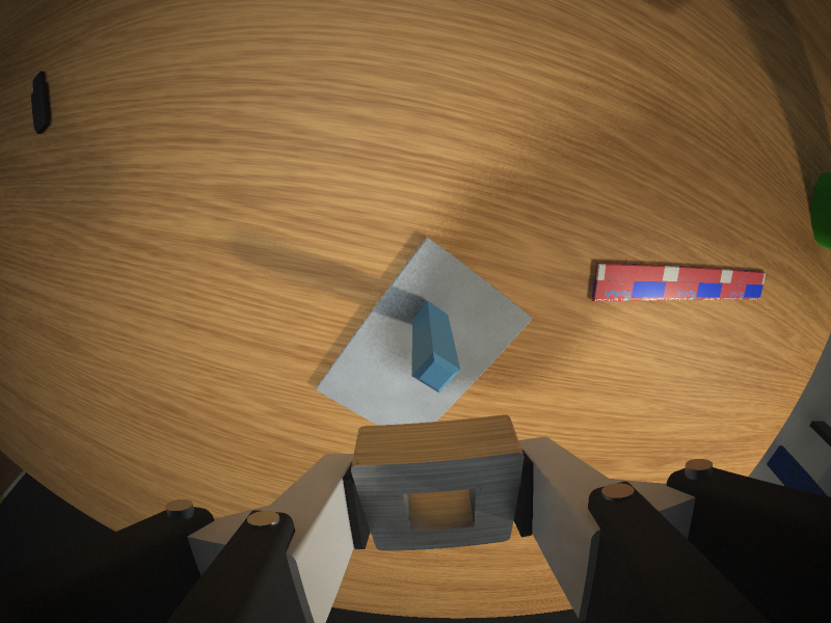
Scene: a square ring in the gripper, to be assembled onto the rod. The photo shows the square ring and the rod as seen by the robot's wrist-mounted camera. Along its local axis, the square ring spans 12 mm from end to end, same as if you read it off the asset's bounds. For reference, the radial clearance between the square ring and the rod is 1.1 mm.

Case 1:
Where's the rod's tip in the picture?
[436, 376]
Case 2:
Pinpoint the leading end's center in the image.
[438, 472]
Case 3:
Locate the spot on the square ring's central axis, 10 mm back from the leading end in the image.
[440, 505]
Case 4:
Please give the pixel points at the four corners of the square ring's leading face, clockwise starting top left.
[357, 425], [510, 413], [501, 504], [380, 514]
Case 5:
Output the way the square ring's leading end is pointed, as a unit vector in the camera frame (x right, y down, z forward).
[-0.01, -0.39, 0.92]
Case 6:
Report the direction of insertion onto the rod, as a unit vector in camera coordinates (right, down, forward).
[-0.01, -0.39, 0.92]
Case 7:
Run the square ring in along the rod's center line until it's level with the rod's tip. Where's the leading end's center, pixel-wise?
[430, 370]
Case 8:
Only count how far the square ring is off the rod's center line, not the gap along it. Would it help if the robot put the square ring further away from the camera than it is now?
Yes
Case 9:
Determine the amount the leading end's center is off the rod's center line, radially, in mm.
3.3
